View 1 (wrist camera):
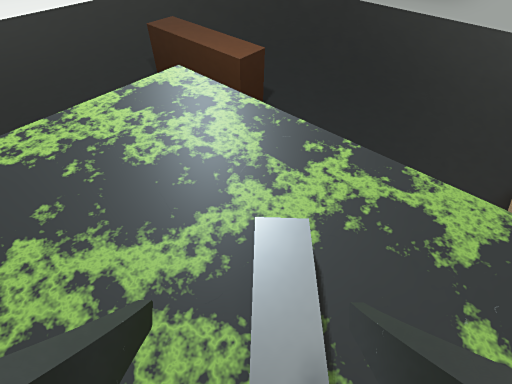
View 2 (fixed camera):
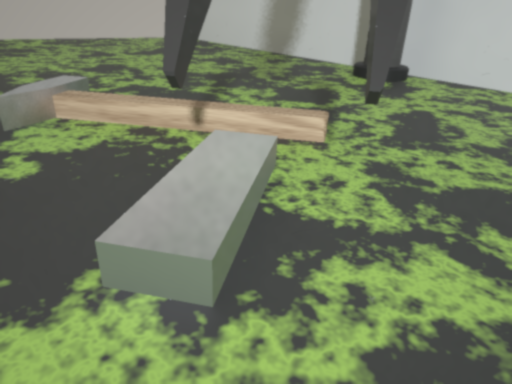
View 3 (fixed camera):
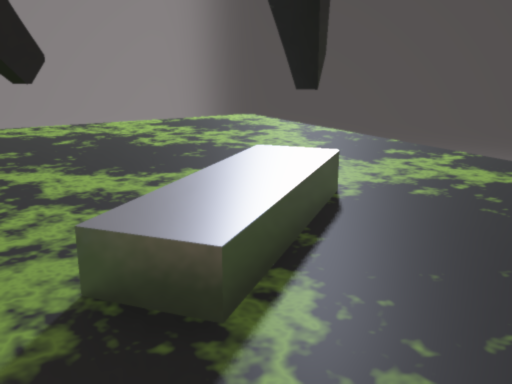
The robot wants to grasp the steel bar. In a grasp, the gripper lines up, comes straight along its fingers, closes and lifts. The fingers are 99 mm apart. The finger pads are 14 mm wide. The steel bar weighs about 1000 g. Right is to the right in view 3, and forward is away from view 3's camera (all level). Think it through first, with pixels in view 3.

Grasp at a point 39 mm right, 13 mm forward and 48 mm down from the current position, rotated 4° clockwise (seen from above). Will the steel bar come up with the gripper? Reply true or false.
Open fingertips: (163, 187) and (404, 215)
Their height above the table: 12 mm
Way in: clear.
The fingers overlap it by 20 mm from their tips.
Width at the pads: 43 mm
Once gripped, the pads press on it head-on.
Weight: about 1000 g
Center of mass: (246, 202)
The pads can hold that.
Answer: true
